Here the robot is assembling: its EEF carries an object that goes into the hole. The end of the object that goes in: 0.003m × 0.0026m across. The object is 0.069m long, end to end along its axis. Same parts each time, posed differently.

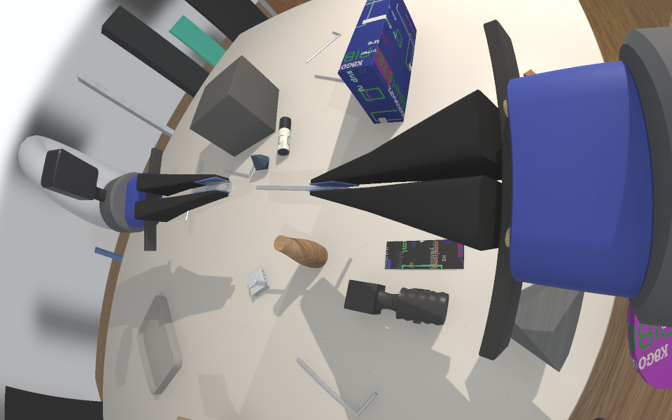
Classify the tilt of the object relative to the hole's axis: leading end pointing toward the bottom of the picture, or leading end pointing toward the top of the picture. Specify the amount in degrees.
2° up

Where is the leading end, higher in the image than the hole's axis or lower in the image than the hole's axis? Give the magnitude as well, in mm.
1 mm lower

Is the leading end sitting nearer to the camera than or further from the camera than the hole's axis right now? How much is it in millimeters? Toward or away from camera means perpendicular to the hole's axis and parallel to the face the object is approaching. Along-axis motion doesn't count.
1 mm further
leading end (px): [256, 187]
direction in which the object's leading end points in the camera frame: [-0.92, -0.06, 0.39]
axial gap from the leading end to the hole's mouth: 27 mm

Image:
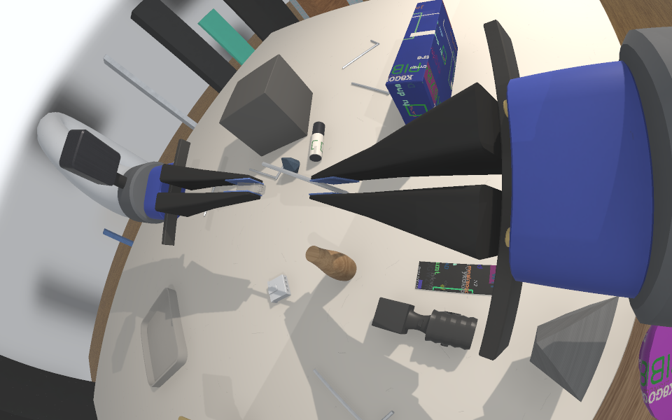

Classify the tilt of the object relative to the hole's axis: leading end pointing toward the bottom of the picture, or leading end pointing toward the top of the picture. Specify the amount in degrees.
14° up

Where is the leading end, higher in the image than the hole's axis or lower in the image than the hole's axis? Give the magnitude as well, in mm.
18 mm higher

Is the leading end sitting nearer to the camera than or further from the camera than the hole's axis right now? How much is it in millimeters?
3 mm nearer
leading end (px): [262, 163]
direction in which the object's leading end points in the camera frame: [-0.85, -0.34, 0.41]
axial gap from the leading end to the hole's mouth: 2 mm

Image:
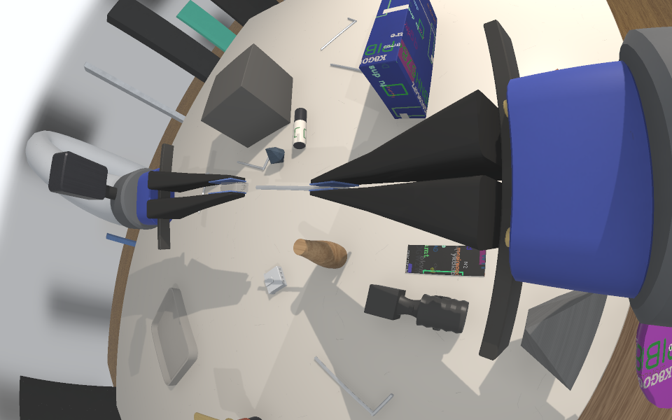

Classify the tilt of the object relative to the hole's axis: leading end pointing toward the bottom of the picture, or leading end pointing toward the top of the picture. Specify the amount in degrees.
0°

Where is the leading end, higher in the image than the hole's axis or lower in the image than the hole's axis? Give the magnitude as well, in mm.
0 mm

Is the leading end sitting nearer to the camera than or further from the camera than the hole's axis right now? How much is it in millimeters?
0 mm
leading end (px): [256, 187]
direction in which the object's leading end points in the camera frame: [-0.92, -0.06, 0.39]
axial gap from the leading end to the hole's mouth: 11 mm

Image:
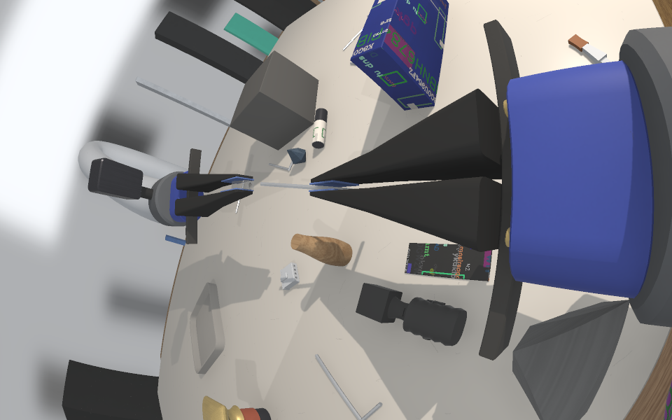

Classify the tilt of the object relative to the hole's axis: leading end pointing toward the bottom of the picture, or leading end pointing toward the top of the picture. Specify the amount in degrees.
4° up

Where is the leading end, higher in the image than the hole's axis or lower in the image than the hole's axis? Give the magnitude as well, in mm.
0 mm

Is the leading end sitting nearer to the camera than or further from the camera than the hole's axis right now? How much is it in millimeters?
3 mm nearer
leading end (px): [261, 183]
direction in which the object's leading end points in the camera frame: [-0.88, -0.11, 0.47]
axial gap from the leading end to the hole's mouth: 19 mm
